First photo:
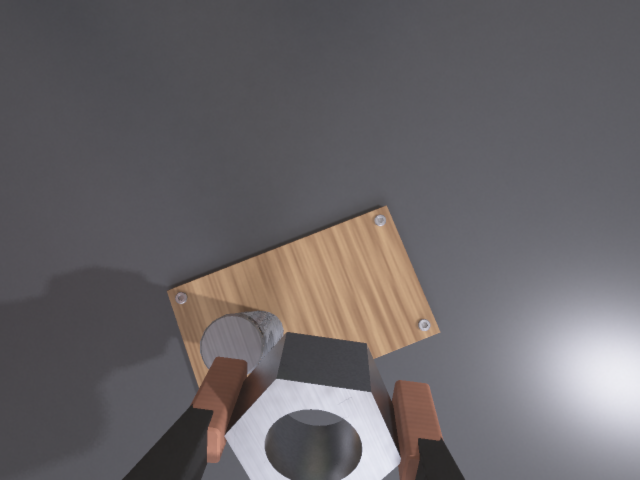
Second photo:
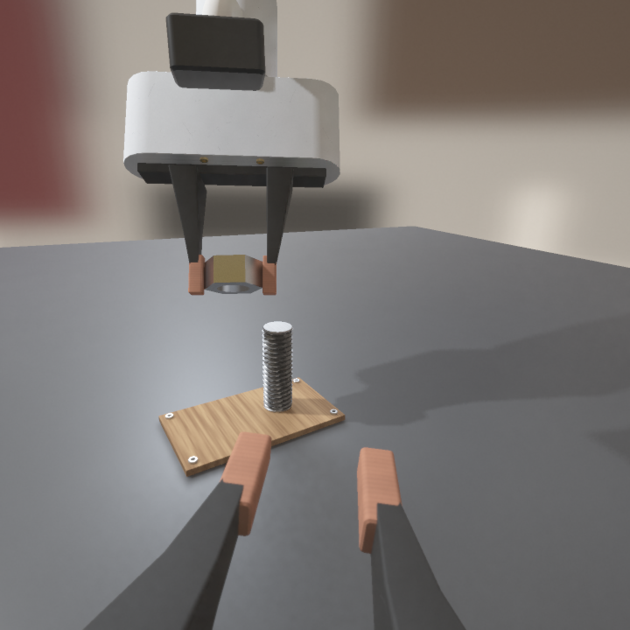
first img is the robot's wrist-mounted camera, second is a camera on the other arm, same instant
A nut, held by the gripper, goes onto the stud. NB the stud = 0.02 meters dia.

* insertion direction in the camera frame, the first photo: [0.02, 0.15, 0.99]

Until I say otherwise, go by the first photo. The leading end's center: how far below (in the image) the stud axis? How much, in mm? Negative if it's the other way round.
9

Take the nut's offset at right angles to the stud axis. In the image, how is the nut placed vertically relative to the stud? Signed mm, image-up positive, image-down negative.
-9 mm
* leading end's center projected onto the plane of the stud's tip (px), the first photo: [319, 376]
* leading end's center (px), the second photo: [233, 288]
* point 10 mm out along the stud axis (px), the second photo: [277, 311]
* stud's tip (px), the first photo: [231, 346]
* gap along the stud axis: 23 mm
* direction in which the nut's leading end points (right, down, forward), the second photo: [0.04, 0.99, -0.15]
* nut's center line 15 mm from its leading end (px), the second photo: [233, 265]
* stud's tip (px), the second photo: [277, 326]
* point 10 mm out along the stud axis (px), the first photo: [223, 350]
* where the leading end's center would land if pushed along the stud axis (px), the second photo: [235, 323]

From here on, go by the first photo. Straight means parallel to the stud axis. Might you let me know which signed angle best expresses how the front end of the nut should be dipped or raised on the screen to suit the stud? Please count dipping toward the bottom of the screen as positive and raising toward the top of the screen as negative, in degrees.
+28°

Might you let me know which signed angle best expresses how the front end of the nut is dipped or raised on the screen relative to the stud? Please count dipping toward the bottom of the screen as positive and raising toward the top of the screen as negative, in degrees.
-28°
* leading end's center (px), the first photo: [317, 392]
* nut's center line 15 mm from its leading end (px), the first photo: [313, 441]
